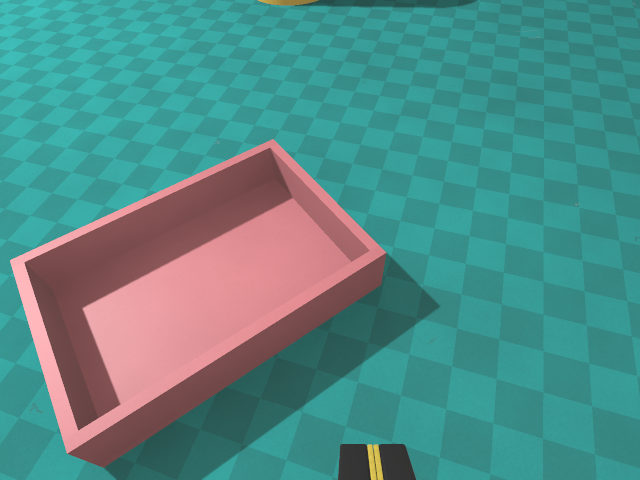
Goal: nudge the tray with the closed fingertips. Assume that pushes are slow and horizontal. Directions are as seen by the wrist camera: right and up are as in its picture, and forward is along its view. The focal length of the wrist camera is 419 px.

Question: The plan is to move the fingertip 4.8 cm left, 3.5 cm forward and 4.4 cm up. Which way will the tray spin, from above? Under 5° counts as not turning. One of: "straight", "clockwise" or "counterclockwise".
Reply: straight

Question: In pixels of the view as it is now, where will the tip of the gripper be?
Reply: (224, 297)

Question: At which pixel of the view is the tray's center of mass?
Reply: (206, 278)

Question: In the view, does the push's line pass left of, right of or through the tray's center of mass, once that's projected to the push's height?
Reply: Through it
